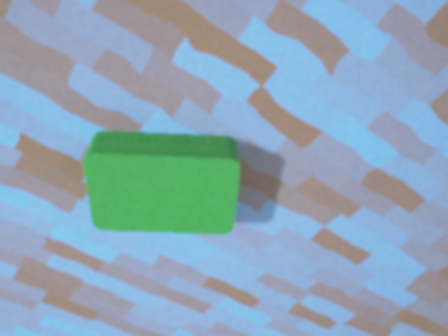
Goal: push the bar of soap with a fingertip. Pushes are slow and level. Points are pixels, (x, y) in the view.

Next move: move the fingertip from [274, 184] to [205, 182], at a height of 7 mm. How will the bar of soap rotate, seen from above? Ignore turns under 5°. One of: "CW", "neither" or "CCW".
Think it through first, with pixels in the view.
In the view, it goes mostly left.
The center of mass is at [164, 184]. Projected to the push's height, it's at [164, 179].
The push's line passes through the center of mass.
Pushing left, through the center of mass, slides it with almost no turn.
Answer: neither
